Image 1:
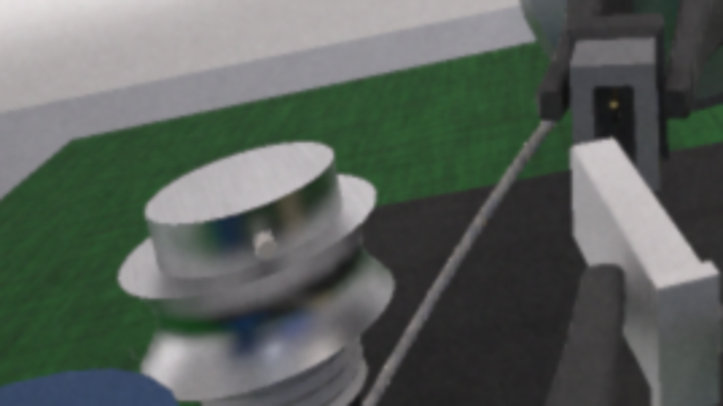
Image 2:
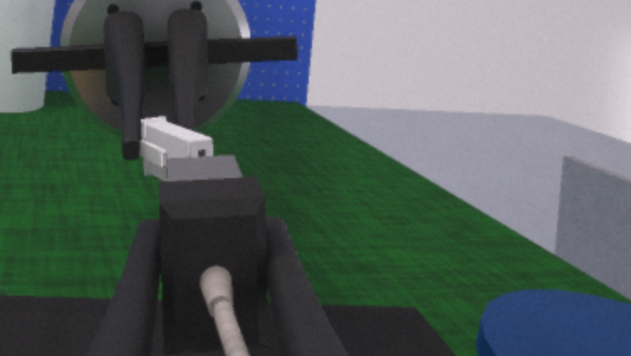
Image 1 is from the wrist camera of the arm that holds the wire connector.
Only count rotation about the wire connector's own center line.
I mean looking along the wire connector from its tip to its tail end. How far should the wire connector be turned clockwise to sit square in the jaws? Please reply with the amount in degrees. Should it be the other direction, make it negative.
+1.2
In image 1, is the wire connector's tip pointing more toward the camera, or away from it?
Away
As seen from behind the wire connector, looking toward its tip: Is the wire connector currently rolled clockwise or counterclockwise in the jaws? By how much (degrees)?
1.2° clockwise
